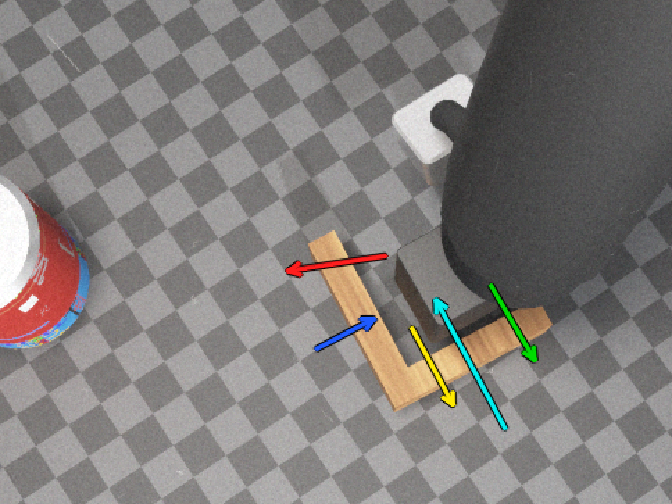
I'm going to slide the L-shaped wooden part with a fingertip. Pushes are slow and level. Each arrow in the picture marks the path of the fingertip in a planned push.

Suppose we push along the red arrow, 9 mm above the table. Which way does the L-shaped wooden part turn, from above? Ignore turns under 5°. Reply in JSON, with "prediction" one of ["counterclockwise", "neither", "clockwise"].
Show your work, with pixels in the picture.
The push goes from (385, 256) to (288, 270).
In the picture, it goes mostly left.
The center of mass is at (414, 334).
The push's line passes above the center of mass.
Pushing left, above the center of mass, turns it counterclockwise.
Answer: {"prediction": "counterclockwise"}
